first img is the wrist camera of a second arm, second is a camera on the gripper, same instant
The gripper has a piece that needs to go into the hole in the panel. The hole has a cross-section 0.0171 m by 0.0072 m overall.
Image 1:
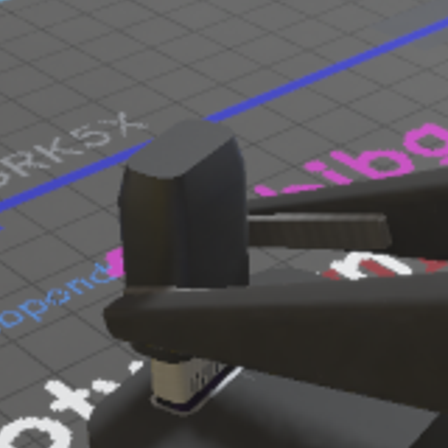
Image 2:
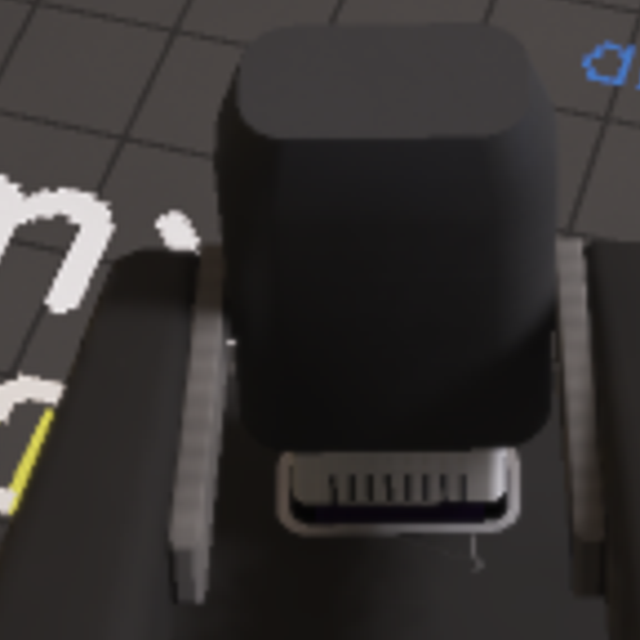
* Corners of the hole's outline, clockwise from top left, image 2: (290, 449), (507, 445), (509, 522), (288, 525)
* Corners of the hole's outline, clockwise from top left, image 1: (151, 401), (208, 350), (242, 363), (186, 414)
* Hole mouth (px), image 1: (198, 381)
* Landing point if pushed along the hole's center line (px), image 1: (194, 380)
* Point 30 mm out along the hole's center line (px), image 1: (189, 232)
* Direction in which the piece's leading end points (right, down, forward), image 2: [0.01, 0.67, 0.74]
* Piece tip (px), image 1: (194, 375)
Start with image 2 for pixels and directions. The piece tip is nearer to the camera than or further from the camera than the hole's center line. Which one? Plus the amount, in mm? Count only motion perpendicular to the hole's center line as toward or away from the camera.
0.8 mm further
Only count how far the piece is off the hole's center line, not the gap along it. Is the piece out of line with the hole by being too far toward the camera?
No
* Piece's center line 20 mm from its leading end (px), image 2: (392, 308)
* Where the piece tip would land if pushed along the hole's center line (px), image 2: (399, 477)
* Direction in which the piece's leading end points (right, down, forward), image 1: [0.00, 0.82, 0.57]
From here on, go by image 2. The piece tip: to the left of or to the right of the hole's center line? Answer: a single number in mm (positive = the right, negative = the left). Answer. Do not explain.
0.1
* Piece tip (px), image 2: (398, 469)
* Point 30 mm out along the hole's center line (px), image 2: (389, 237)
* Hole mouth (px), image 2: (398, 485)
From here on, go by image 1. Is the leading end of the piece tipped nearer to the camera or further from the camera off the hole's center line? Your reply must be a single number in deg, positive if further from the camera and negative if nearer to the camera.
0
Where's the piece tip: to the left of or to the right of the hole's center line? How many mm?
0.6 mm left
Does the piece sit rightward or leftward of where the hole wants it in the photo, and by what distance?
Leftward, 0.6 mm
